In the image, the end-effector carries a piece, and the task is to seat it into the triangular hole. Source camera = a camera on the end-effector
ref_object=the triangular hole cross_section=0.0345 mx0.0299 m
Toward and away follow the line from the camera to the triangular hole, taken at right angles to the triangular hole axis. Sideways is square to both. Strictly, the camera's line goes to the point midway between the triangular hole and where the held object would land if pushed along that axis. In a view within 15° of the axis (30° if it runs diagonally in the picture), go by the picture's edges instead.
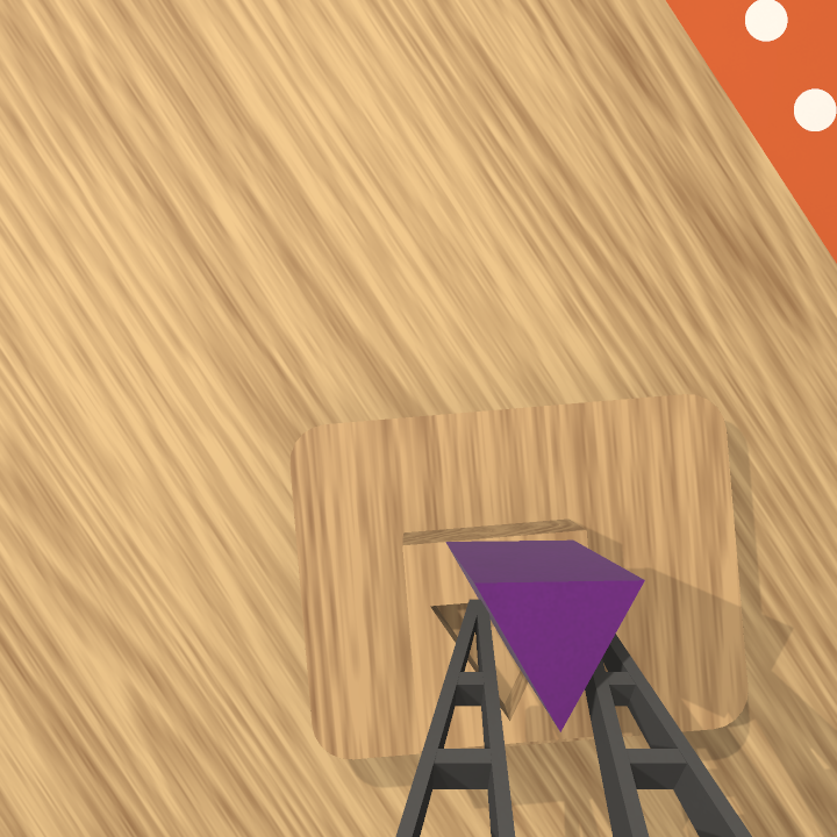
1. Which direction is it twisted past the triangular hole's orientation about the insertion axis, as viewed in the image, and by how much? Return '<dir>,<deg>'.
clockwise,5
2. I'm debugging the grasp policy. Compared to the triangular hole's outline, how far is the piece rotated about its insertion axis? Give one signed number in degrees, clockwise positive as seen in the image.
5°
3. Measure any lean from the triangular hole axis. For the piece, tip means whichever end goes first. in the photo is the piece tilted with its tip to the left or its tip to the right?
left
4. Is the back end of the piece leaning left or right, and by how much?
Right, 4°
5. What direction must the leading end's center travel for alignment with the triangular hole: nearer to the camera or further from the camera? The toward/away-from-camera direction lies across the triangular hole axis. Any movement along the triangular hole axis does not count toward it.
further
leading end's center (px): (509, 578)
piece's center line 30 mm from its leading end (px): (546, 617)
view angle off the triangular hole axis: 19°
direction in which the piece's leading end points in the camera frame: [-0.07, 0.00, 1.00]
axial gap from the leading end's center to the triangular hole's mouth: 0.0214 m
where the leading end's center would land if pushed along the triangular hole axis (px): (497, 558)
